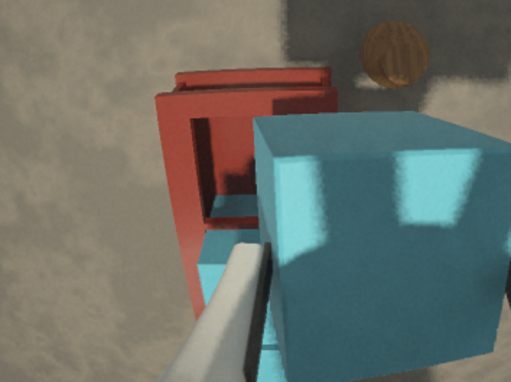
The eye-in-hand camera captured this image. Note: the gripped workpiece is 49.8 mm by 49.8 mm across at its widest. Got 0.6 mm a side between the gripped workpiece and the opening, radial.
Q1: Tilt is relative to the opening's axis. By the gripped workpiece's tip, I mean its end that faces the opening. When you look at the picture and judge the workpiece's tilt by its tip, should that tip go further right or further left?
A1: The tip should go further right.

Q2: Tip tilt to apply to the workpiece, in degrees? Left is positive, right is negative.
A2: -8°

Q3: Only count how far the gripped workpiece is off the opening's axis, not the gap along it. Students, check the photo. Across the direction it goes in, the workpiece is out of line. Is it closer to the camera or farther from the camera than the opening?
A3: Closer

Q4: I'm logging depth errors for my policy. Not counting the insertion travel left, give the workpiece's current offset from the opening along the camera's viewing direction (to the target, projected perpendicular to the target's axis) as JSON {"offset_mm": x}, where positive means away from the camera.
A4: {"offset_mm": -18}

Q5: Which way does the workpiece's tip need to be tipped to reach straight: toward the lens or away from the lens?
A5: Toward the lens, by 13°.

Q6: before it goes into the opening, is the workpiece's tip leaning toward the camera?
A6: no

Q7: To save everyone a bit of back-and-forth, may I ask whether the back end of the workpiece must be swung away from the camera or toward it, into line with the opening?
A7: Away

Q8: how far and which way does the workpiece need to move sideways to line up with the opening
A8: 29 mm left

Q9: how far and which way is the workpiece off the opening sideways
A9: 29 mm right

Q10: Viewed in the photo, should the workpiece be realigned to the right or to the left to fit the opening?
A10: Left
